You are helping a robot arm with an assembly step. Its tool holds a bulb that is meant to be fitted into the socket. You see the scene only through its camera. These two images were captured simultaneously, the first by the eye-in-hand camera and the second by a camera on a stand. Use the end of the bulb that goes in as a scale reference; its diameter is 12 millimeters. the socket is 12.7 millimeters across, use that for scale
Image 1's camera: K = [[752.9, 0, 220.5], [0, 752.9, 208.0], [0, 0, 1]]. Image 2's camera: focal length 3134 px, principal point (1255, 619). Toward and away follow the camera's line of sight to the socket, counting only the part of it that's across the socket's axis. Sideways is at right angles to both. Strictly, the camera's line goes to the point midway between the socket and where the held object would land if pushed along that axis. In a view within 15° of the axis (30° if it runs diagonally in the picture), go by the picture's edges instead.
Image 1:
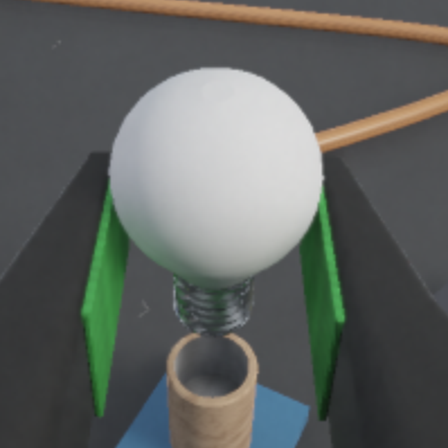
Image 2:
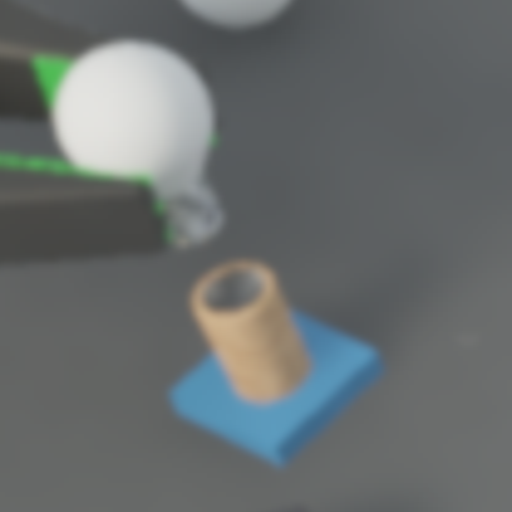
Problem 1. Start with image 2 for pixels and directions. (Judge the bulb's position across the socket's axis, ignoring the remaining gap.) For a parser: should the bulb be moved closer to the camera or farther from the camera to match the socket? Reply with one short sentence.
It should be moved closer to the camera.
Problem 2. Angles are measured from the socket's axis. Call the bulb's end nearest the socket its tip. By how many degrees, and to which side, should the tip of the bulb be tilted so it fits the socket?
1.6° to the left
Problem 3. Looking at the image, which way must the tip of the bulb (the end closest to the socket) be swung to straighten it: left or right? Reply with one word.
left
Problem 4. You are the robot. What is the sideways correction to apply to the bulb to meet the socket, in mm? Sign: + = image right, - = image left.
+1 mm
